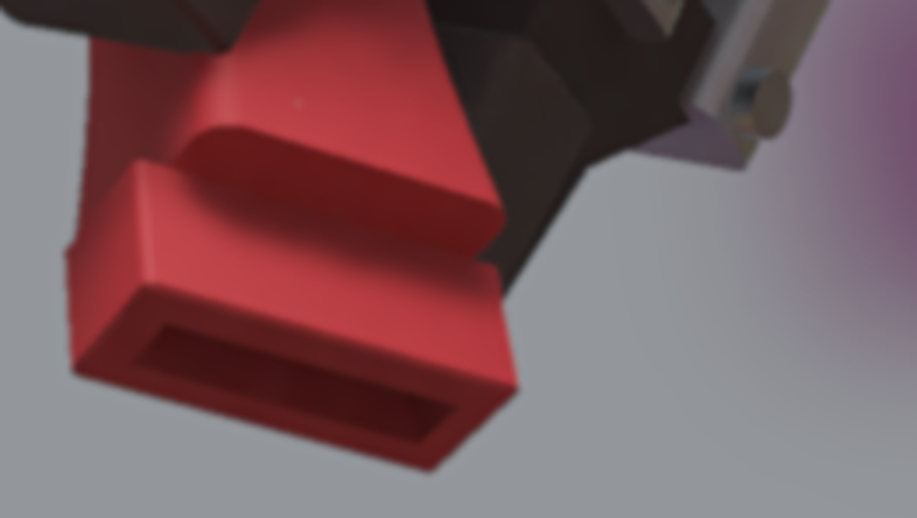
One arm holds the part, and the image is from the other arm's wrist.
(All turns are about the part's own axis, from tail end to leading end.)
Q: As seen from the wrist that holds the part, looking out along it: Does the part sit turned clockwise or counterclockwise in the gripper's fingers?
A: Clockwise
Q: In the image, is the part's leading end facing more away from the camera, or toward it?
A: Toward
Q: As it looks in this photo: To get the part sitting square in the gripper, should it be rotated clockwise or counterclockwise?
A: Clockwise
